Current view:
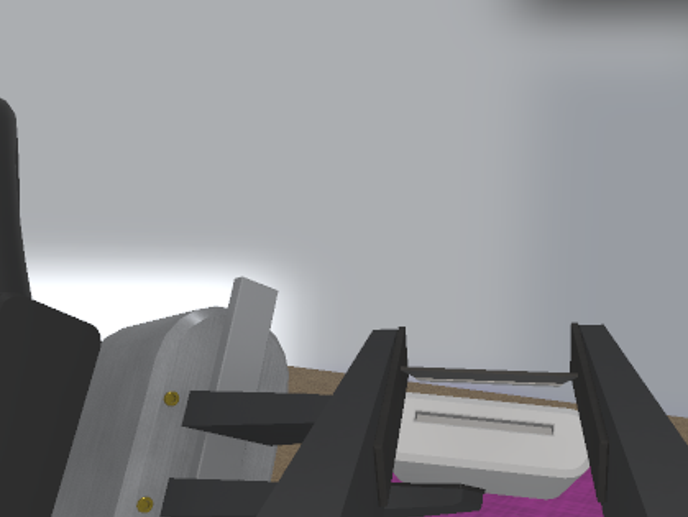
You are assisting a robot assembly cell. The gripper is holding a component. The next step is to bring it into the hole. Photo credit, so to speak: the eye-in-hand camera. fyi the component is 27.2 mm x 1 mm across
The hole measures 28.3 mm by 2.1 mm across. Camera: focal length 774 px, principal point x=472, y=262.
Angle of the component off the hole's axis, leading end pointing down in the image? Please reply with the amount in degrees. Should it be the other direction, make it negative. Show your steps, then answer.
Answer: Leading end at x=489, y=381
30 mm back along its center line: x=489, y=373
If it were straight, that would be at x=492, y=338
The difference has a component of 33.6 px down in the image
At about 6.08 px/mm, that's 33.6 / 6.08 = 5.5 mm
Its tail end leans asin(5.5 / 30) = 11° that way, so its leading end points up in the image
So: -11
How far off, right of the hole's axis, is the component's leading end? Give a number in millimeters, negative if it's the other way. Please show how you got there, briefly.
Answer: Leading end at x=489, y=381, hole at x=483, y=422
Gap along the axis ≈ 8.6 mm
Pushed straight in, it lands at x=488, y=391
Its miss has a component of 5.0 px right
Scale that way ≈ 4.87 px/mm
Offset = 5.0 / 4.87 = 1.0 mm
So: 1.0
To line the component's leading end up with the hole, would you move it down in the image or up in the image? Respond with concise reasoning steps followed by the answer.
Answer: Leading end at x=489, y=381, hole at x=483, y=422
Gap along the axis ≈ 8.6 mm
Pushed straight in, it lands at x=488, y=391
Its miss has a component of 31.4 px up in the image
Scale that way ≈ 4.85 px/mm
Offset = 31.4 / 4.85 = 6.5 mm
So: down
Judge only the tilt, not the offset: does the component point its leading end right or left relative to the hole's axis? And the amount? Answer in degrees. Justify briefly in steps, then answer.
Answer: Leading end at x=489, y=381
30 mm back along its center line: x=489, y=373
If it were straight, that would be at x=492, y=338
The difference has a component of 3.5 px left
At about 6.26 px/mm, that's 3.5 / 6.26 = 0.6 mm
Its tail end leans asin(0.6 / 30) = 1° that way, so its leading end points right
So: 1° right
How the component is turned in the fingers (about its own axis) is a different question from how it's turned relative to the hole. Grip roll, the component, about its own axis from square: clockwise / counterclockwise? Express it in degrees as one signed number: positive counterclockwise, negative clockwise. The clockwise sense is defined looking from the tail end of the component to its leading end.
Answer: -3
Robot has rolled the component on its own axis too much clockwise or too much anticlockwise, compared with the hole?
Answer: anticlockwise
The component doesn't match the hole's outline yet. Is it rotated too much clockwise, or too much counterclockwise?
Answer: It's rotated too much counterclockwise.
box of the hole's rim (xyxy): [414, 410, 553, 435]
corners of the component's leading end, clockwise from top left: x=421, y=376, x=557, y=382, x=557, y=387, x=421, y=381
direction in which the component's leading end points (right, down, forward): [0.02, 0.20, 0.98]
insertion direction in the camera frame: [0.00, 0.37, 0.93]
